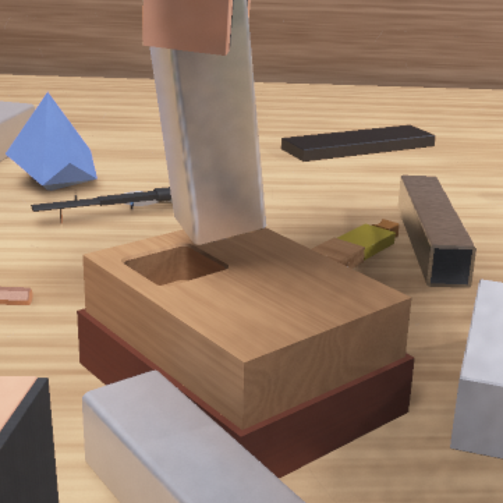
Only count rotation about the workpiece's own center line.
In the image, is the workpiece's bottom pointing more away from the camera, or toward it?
Away

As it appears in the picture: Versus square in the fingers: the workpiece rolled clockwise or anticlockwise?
Anticlockwise

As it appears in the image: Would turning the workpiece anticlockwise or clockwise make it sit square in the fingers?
Clockwise
